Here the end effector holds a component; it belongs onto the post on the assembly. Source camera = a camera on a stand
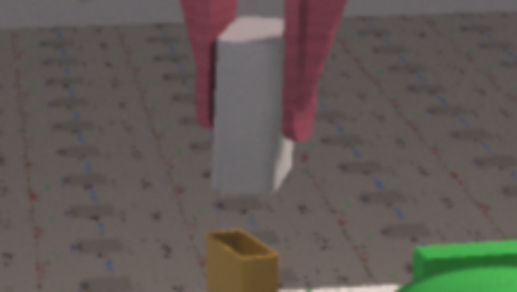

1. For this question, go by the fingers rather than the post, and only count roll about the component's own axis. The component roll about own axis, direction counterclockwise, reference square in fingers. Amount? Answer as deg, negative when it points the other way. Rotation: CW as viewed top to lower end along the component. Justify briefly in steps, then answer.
Across its lower end, its midline runs from [220, 175] to [283, 180]
Square in the fingers, that would run from [223, 173] to [281, 182]
So it's rolled about 16° counterclockwise
Answer: 16
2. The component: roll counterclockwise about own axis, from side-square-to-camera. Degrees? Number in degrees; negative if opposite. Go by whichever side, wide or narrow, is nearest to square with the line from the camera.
-8
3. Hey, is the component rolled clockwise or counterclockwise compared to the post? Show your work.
Across its lower end, its midline runs from [220, 175] to [283, 180]
Matched to the post, that would run from [222, 179] to [282, 176]
So it's rolled about 28° clockwise
Answer: clockwise
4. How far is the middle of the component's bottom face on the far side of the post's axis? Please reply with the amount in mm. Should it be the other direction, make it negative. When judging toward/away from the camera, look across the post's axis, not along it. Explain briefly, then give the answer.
Lower end at [252, 177], post at [241, 243]
Gap along the axis ≈ 11.8 mm
Pushed straight on, it lands at [253, 229]
Its miss has a component of 13.6 px to the far side
Scale that way ≈ 1.08 px/mm
Offset = 13.6 / 1.08 = 12.6 mm
Answer: 12.6
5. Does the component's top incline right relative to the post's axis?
yes
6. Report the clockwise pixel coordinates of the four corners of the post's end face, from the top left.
[203, 232], [240, 228], [280, 255], [242, 259]
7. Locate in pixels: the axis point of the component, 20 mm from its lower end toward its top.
[256, 89]
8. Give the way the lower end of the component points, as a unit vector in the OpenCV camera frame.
[-0.06, 0.98, 0.18]
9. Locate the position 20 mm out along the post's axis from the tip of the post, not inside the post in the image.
[239, 153]
